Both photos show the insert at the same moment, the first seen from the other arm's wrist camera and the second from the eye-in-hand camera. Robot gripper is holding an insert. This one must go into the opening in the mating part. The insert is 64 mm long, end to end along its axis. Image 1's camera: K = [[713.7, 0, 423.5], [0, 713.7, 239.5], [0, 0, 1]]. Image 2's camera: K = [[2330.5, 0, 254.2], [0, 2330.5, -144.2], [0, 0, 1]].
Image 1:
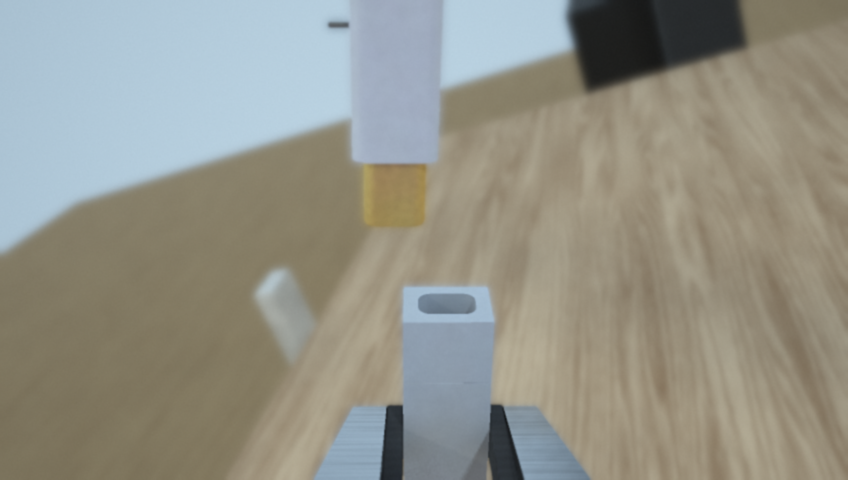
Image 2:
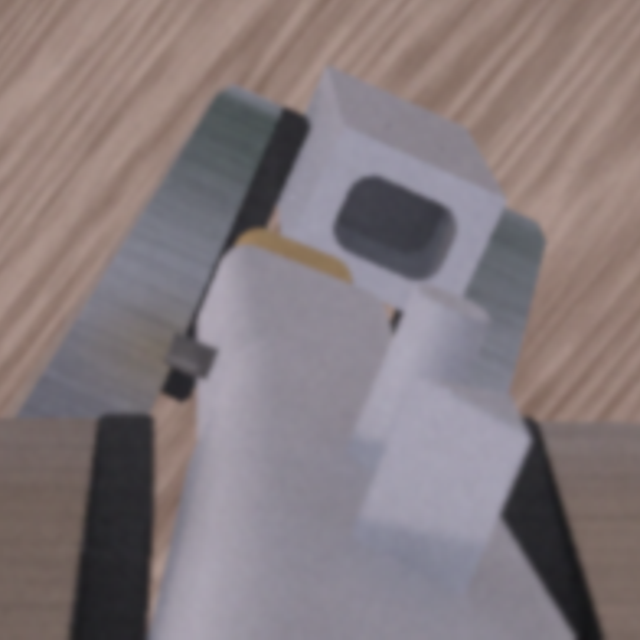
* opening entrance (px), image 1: [447, 303]
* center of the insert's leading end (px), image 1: [394, 219]
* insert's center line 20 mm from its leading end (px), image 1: [396, 26]
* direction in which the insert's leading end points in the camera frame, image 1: [-0.03, 0.90, 0.43]
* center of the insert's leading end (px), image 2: [286, 281]
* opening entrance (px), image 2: [395, 228]
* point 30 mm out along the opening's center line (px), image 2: [442, 373]
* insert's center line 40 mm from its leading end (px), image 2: [330, 575]
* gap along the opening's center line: 12.1 mm
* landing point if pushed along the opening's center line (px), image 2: [281, 231]
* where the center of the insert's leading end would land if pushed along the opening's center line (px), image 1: [395, 316]

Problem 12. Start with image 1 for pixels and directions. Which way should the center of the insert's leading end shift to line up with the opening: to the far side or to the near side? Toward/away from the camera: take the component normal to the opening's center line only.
far side

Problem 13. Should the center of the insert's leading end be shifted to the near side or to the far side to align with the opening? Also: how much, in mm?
far side, 3.0 mm

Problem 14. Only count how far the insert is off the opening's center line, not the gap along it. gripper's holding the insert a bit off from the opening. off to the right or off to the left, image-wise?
to the left

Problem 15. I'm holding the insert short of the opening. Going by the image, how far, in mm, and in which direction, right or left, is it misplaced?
6.0 mm, left

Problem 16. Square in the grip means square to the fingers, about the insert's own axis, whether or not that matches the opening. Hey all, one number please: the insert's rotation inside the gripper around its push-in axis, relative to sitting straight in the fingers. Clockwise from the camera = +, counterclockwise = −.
22°

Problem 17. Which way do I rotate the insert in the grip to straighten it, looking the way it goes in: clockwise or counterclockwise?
counterclockwise

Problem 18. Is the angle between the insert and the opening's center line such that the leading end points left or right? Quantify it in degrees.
left, 1°

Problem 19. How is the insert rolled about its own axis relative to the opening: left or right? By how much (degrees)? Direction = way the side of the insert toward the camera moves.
right, 2°

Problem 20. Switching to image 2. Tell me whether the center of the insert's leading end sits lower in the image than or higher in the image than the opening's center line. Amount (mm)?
lower, 0.2 mm

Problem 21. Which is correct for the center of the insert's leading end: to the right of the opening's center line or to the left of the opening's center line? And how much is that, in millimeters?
left, 6.7 mm

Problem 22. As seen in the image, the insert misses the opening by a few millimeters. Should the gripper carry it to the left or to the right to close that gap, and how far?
To the right, 6.7 mm
